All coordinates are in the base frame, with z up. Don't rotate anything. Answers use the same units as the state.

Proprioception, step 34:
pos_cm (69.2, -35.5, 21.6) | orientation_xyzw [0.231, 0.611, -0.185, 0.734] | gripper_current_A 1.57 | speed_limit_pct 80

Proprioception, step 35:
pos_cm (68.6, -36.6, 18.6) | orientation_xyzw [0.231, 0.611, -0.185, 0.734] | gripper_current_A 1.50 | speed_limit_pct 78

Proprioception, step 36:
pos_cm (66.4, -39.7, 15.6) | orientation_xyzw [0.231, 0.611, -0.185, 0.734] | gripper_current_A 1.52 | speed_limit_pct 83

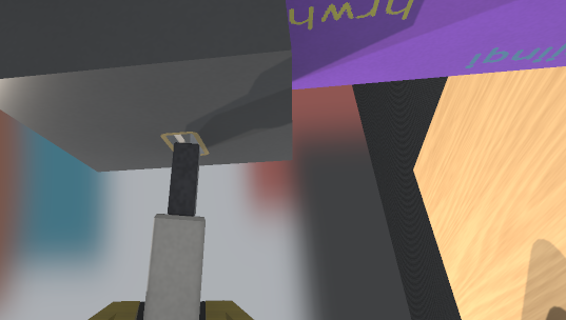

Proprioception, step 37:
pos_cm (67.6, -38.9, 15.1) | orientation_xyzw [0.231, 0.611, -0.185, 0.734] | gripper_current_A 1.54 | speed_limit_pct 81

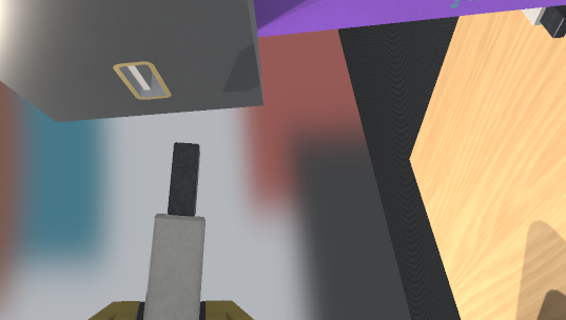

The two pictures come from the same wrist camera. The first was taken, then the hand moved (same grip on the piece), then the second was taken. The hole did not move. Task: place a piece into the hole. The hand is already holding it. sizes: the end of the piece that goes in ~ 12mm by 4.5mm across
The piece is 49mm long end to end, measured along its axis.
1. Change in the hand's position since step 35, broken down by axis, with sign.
(-1.0, -2.3, -3.5)
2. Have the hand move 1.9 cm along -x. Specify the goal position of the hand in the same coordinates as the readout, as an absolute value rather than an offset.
(65.7, -38.9, 15.1)
